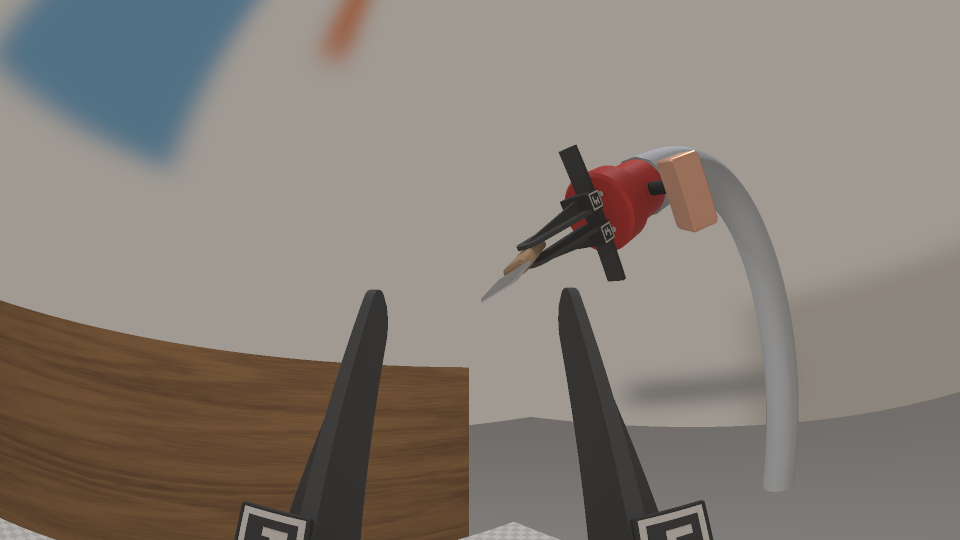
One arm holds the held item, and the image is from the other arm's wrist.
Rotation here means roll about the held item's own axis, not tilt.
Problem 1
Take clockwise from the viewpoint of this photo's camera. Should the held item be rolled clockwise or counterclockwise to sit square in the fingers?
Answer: Clockwise
